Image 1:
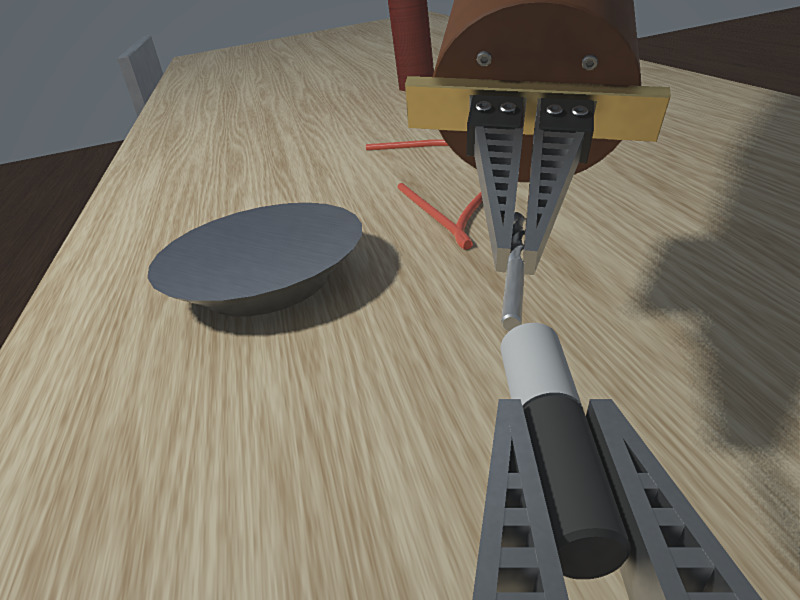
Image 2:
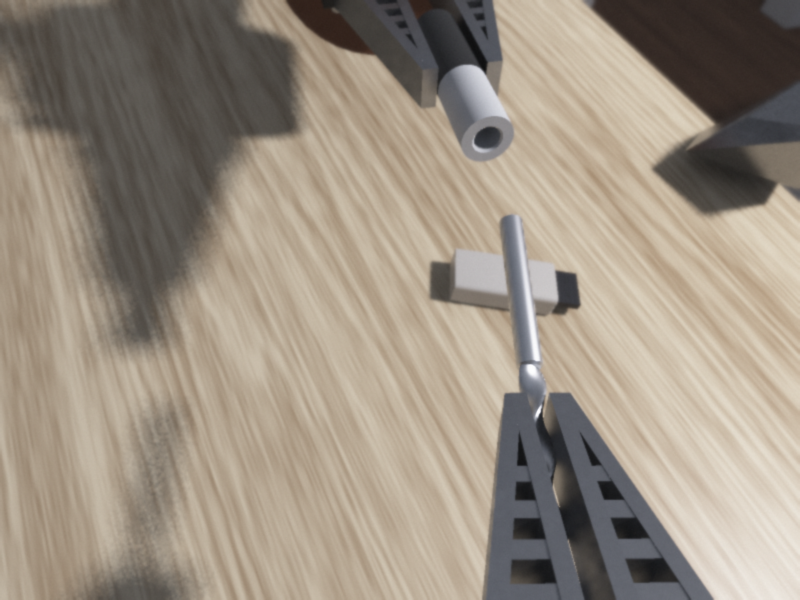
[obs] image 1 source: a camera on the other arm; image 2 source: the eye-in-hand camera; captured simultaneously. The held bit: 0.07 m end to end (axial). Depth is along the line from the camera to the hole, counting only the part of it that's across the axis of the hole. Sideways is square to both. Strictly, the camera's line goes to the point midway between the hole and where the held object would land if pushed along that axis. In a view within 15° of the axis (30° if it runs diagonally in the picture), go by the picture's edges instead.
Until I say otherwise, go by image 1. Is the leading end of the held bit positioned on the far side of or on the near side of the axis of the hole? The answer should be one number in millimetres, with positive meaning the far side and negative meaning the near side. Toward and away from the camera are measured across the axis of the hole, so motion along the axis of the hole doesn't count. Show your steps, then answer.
Image 1: leading end at (511, 324), hole at (529, 346)
Image 2: leading end at (510, 220), hole at (487, 139)
Let g be the gap along the axis, d the offset away from image 1's camera, and s the offset to the right in image 1
s ≈ -2.5 mm
In image 1 it looks 5.6 mm out along the axis: 0.65 g - 0.76 d - 0.01 s = 5.6
In image 2 it looks 15.6 mm out along the axis: 0.67 g + 0.52 d - 0.53 s = 15.6
Solving: g = 16.2 mm, d = 6.5 mm
Final answer: 6.5
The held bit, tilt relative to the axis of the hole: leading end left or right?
Left
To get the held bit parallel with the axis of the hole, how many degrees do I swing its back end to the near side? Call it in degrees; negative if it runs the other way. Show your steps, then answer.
Leading end at (511, 324)
50 mm back along its center line: (518, 240)
If it were straight, that would be at (484, 218)
The difference has a component of 27.1 px to the far side
At about 3.04 px/mm, that's 27.1 / 3.04 = 8.9 mm
Its back end leans asin(8.9 / 50) = 10° that way, so its leading end points to the near side
Final answer: 10
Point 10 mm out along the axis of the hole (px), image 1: (521, 315)
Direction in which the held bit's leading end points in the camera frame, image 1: [-0.20, 0.45, -0.87]
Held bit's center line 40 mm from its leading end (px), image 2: (536, 416)
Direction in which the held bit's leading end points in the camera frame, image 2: [-0.01, -0.86, 0.52]
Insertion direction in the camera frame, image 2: [-0.21, -0.77, 0.60]
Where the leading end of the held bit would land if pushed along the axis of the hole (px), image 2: (485, 166)
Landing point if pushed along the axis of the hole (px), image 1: (523, 374)
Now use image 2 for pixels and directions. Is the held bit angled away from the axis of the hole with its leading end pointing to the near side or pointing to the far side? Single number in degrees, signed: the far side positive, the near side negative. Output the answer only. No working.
-1
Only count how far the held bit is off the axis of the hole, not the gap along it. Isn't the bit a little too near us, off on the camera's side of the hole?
No
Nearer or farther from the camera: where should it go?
nearer
